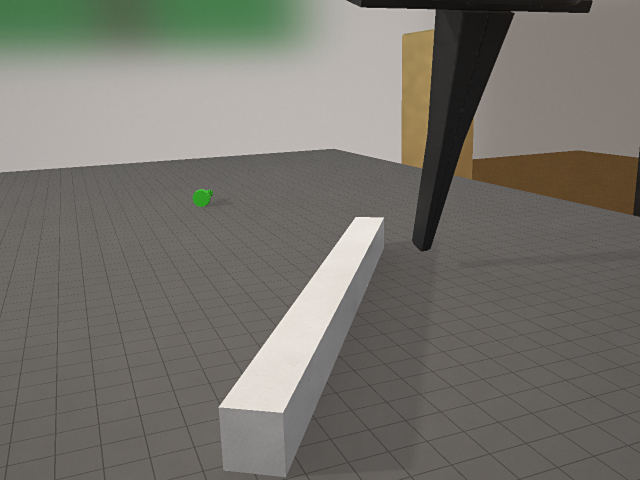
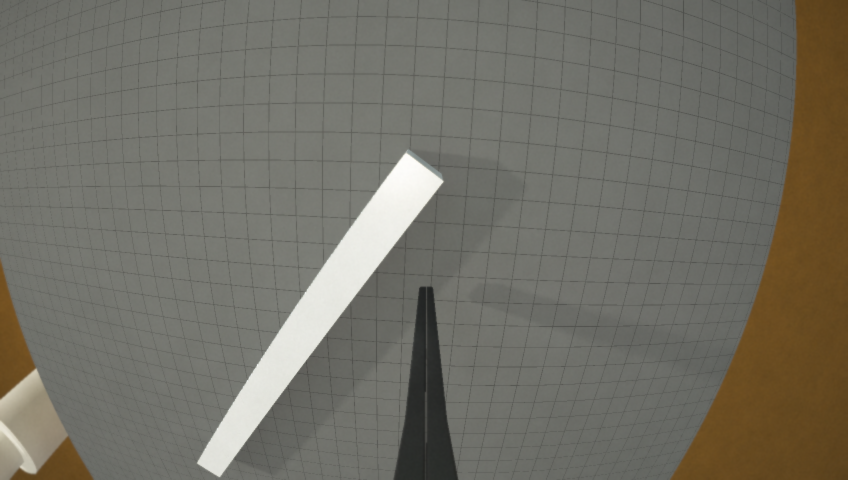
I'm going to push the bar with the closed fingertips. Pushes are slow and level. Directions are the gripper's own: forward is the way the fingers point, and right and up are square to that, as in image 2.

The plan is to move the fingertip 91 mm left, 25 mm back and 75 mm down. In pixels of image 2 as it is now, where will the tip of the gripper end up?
[260, 418]

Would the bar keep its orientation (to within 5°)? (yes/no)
yes

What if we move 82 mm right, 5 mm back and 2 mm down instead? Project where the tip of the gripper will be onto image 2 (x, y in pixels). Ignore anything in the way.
[609, 300]

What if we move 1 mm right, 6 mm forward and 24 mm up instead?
[427, 238]

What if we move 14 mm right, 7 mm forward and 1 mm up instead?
[458, 279]
